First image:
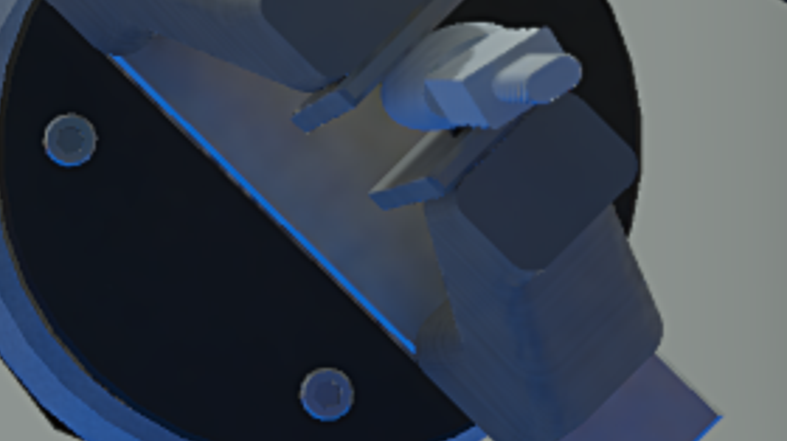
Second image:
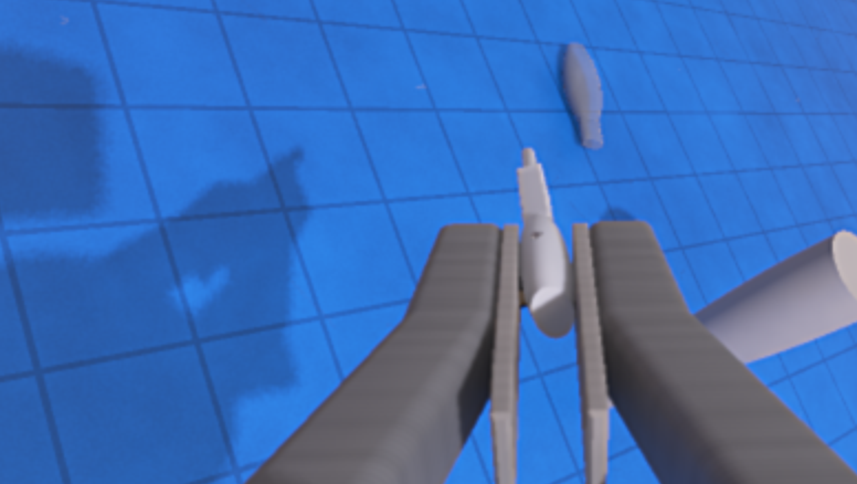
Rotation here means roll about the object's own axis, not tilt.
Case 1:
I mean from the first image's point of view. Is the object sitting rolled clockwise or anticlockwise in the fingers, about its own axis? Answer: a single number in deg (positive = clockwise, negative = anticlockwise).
+13
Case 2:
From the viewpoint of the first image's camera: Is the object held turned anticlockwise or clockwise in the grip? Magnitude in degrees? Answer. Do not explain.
13° clockwise
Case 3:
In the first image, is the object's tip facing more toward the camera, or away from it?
toward
